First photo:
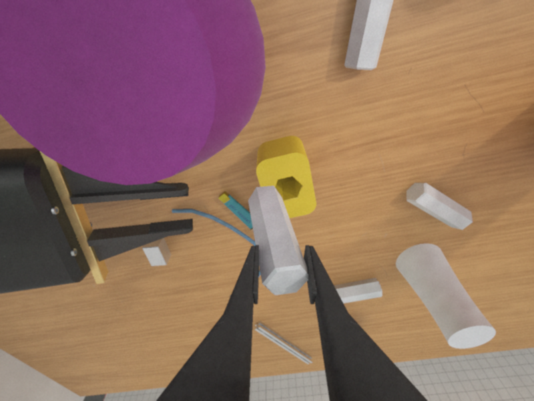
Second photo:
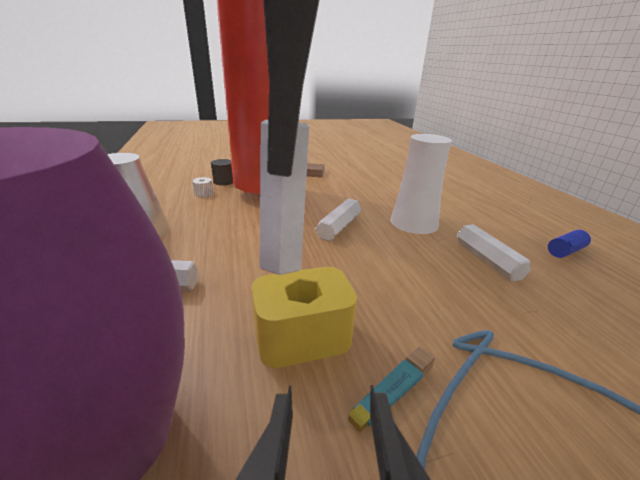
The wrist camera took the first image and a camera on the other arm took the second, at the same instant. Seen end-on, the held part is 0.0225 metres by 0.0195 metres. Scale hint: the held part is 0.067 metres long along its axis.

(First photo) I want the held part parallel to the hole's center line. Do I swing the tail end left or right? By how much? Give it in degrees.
Left, 9 deg
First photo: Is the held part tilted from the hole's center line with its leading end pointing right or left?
Left
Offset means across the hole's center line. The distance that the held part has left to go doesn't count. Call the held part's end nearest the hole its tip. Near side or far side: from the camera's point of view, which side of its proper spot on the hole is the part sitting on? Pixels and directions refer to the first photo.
Near side
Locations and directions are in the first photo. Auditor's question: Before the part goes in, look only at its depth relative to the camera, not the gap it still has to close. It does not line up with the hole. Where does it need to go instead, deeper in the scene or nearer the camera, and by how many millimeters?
Deeper in the scene, 12.5 mm
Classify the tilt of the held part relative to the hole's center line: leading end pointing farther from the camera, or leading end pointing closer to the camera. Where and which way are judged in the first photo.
Closer
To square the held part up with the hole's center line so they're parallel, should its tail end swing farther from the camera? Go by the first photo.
No
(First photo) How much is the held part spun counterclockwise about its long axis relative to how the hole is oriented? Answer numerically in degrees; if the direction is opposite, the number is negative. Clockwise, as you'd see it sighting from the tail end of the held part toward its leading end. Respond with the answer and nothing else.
-15
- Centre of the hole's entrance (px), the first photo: (287, 189)
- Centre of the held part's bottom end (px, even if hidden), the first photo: (264, 197)
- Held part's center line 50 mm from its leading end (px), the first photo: (279, 254)
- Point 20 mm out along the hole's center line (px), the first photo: (289, 203)
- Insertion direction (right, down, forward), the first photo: [0.00, -0.55, 0.83]
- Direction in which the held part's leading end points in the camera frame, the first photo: [-0.16, -0.58, 0.80]
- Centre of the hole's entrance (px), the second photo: (303, 290)
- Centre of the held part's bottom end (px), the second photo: (281, 265)
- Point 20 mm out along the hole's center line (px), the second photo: (303, 261)
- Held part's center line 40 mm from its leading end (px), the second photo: (283, 185)
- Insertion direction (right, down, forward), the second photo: [-0.04, 0.87, 0.49]
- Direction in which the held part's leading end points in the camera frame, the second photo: [-0.08, 0.94, 0.35]
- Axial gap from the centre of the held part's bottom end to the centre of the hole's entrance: 29.8 mm
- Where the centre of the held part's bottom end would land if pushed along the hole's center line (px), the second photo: (282, 311)
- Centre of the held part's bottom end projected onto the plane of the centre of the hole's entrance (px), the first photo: (265, 176)
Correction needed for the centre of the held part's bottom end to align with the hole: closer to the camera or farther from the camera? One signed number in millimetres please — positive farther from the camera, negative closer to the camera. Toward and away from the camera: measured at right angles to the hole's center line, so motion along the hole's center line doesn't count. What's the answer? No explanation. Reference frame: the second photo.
17.5
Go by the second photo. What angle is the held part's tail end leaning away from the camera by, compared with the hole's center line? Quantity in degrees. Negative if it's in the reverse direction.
9
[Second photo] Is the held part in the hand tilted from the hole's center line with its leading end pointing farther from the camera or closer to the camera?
Closer
